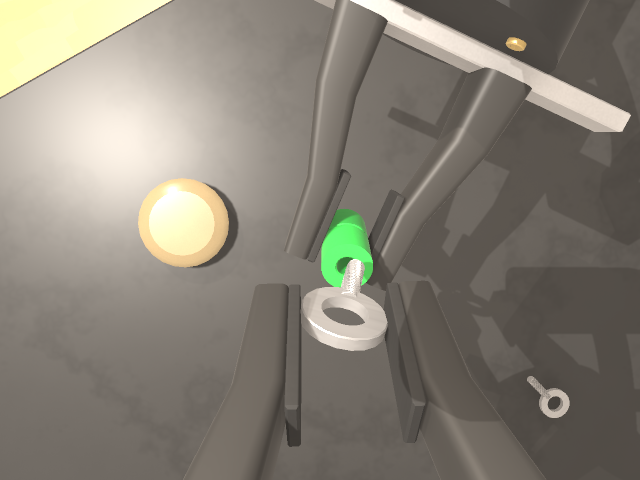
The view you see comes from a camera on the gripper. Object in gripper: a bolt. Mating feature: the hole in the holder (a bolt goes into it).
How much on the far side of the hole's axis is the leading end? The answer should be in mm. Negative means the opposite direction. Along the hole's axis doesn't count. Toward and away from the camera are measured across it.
-4.0

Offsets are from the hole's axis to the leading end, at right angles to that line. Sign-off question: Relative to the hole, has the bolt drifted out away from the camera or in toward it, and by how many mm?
In toward the camera, 4.0 mm

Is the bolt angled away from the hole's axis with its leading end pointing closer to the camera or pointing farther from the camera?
farther

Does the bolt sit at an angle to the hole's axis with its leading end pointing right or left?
right

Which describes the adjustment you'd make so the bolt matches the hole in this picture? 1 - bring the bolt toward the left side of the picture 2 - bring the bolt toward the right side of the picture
1

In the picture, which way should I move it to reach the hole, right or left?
left

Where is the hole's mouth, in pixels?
x=347, y=267

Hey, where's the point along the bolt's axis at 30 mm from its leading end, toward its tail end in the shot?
x=340, y=328

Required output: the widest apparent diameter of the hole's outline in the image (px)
21 px

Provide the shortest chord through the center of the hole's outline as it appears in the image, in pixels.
18 px

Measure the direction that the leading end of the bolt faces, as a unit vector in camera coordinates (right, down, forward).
[0.17, -0.38, 0.91]

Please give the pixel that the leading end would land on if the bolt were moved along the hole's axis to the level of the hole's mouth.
x=354, y=254
